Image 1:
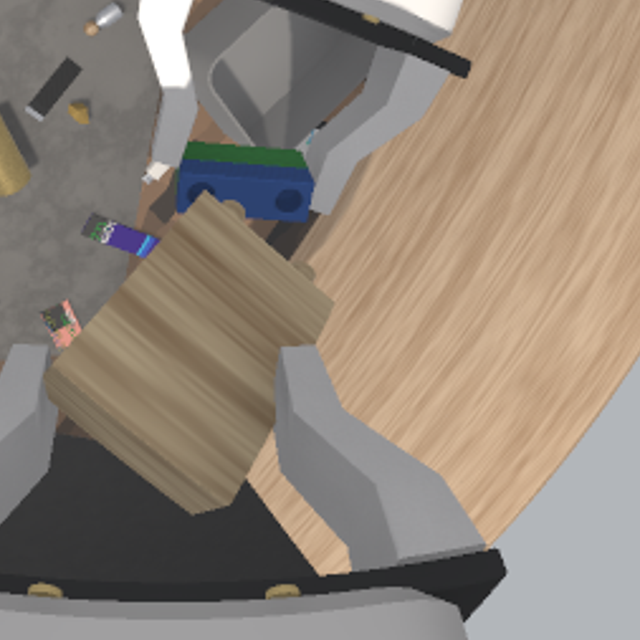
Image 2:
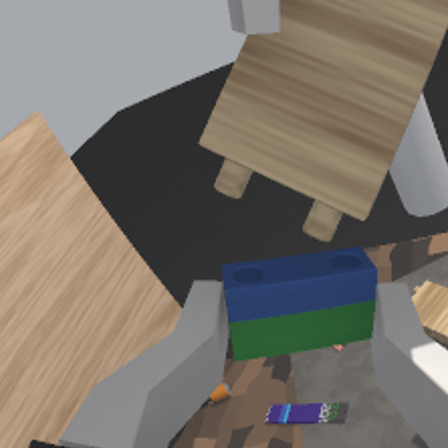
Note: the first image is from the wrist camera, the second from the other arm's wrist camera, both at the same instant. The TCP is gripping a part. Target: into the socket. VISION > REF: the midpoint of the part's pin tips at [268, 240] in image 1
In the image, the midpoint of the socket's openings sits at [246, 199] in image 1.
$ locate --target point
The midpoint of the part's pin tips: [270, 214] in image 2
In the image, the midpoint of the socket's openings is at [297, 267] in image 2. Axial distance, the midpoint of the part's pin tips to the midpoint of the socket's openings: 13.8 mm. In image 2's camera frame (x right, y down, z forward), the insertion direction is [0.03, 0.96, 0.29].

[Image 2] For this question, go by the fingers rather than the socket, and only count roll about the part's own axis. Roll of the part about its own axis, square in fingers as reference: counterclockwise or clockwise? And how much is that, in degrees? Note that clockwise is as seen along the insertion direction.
29° clockwise
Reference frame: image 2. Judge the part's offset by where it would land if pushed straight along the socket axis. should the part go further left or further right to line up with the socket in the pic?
further right
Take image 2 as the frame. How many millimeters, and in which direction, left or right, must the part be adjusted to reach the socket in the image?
7 mm, right
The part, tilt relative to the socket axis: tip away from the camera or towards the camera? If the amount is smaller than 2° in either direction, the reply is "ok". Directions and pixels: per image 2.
towards
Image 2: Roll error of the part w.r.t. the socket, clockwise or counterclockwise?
clockwise
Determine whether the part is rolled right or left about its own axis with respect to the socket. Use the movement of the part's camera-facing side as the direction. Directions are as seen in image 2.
left
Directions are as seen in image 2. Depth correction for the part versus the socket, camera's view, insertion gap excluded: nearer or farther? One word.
nearer
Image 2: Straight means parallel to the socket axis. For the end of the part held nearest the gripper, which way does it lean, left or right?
right
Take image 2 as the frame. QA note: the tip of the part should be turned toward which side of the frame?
Right
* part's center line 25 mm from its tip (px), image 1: [231, 297]
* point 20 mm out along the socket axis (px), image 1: [254, 235]
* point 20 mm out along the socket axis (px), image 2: [295, 198]
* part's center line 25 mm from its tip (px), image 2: [308, 127]
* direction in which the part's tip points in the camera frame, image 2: [-0.41, 0.91, -0.01]
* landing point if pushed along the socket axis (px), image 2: [273, 260]
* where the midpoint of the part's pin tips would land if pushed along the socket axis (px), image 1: [262, 215]
